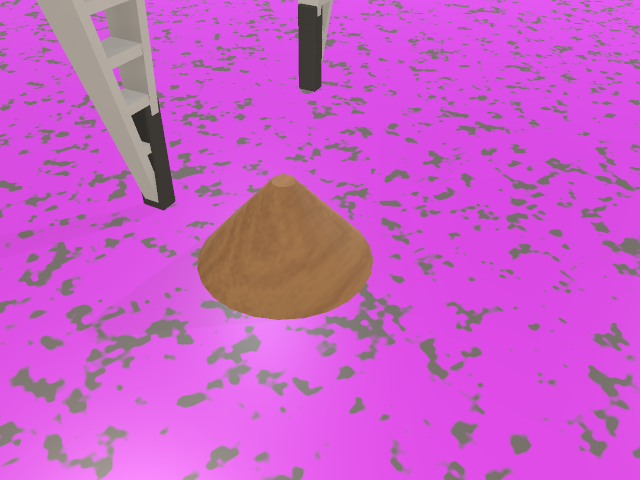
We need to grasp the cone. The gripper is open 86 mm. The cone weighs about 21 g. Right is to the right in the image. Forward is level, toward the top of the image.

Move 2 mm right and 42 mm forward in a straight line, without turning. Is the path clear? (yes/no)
yes
